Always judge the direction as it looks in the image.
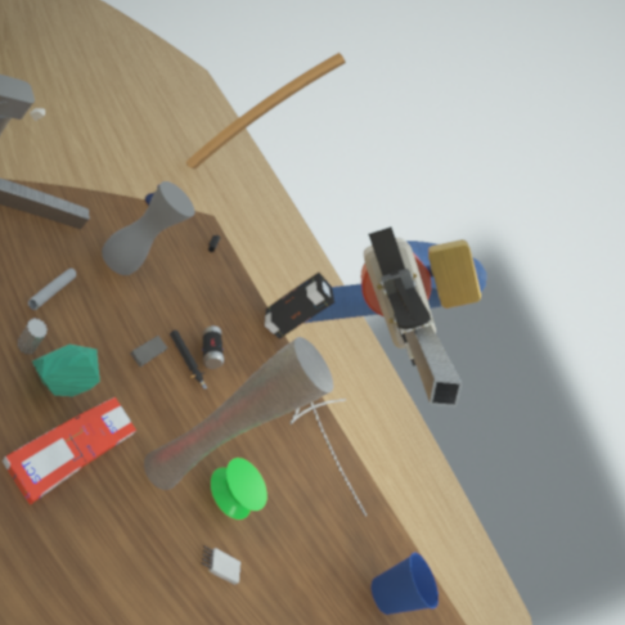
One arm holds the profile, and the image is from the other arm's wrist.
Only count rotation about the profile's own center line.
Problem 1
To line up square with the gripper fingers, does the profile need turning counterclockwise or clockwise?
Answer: counterclockwise

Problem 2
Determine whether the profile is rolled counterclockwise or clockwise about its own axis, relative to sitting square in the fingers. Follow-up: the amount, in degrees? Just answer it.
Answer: 25.5 deg clockwise
